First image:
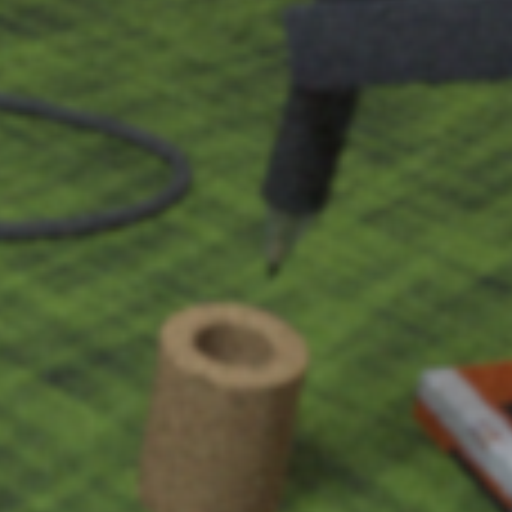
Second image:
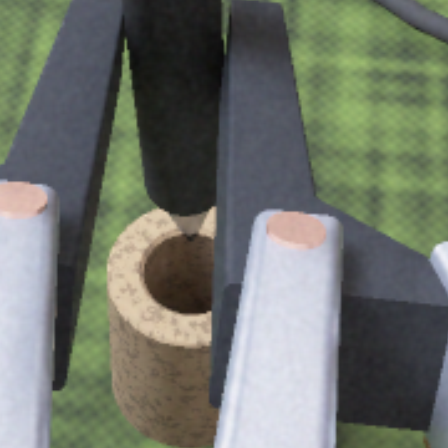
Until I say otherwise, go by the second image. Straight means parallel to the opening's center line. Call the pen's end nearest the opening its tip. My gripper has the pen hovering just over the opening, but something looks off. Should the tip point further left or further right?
Further left.
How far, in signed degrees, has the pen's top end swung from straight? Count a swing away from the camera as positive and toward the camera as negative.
-7°
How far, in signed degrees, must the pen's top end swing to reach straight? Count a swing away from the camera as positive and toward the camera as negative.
+7°
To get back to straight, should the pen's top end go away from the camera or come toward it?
Away
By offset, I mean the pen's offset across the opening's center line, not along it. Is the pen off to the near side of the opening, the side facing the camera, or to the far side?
near
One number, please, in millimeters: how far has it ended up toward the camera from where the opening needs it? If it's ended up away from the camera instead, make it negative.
+4.1 mm
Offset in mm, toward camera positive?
4.1 mm
